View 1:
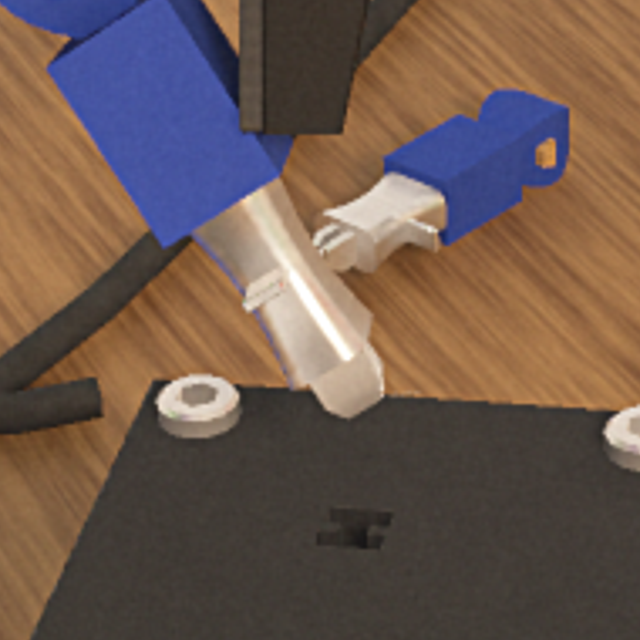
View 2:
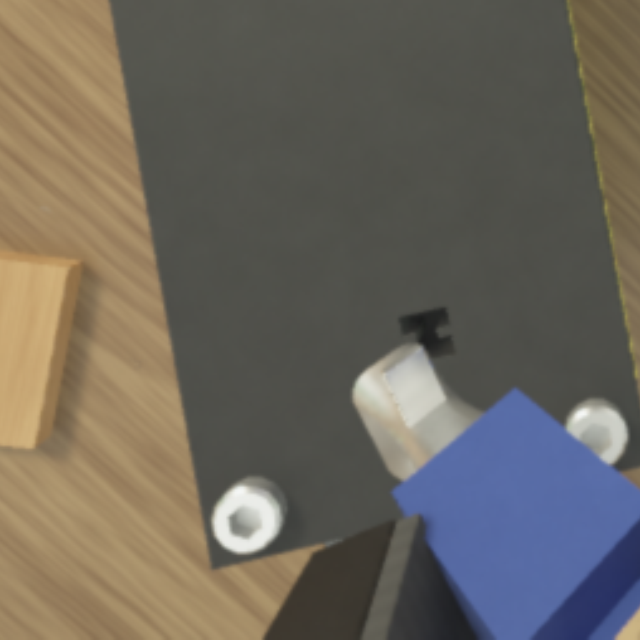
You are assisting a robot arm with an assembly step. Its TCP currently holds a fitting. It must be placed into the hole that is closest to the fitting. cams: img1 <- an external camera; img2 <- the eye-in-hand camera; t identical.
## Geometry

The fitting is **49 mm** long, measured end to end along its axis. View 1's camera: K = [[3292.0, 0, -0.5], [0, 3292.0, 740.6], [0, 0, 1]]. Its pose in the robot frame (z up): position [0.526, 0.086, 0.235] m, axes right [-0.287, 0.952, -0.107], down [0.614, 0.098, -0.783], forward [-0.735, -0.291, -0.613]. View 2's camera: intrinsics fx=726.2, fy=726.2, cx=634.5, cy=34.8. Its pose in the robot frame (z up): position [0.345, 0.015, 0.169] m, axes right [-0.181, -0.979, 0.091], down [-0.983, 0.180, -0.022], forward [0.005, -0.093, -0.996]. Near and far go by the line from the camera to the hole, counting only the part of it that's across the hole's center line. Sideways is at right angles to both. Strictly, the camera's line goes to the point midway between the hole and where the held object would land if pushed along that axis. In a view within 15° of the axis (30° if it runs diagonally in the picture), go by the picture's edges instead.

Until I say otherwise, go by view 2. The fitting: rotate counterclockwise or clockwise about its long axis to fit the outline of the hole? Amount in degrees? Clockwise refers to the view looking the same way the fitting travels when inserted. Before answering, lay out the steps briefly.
Across its tip, its midline runs from (373, 398) to (401, 376)
Matched to the hole, that would run from (372, 395) to (402, 379)
So it's rolled about 13° counterclockwise
Answer: clockwise, 13°
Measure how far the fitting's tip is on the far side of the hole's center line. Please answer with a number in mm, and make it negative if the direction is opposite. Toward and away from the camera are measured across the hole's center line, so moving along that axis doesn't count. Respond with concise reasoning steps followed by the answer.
View 2: tip at (387, 387), hole at (427, 335)
View 1: tip at (365, 404), hole at (354, 527)
Let g be the gap along the axis, d the offset away from view 2's camera, and s the offset to the right in view 2
s ≈ -1.1 mm
In view 2 it looks 5.3 mm out along the axis: 0.39 g + 0.92 d + 0.01 s = 5.3
In view 1 it looks 9.3 mm out along the axis: 0.82 g + 0.36 d + 0.44 s = 9.3
Solving: g = 11.5 mm, d = 0.9 mm
Answer: 0.9
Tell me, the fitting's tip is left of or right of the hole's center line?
left
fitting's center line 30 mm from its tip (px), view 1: (150, 72)
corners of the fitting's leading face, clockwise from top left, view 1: (350, 408), (383, 388), (381, 399), (348, 419)
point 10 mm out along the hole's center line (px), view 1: (348, 420)
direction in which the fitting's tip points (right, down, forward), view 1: [0.56, 0.80, 0.23]
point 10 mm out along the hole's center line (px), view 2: (406, 376)
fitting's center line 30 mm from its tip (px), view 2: (570, 591)
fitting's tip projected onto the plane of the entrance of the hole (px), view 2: (414, 338)
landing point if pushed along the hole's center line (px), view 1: (371, 529)
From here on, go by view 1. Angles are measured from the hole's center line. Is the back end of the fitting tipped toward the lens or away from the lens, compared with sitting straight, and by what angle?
Away from the lens, 19°
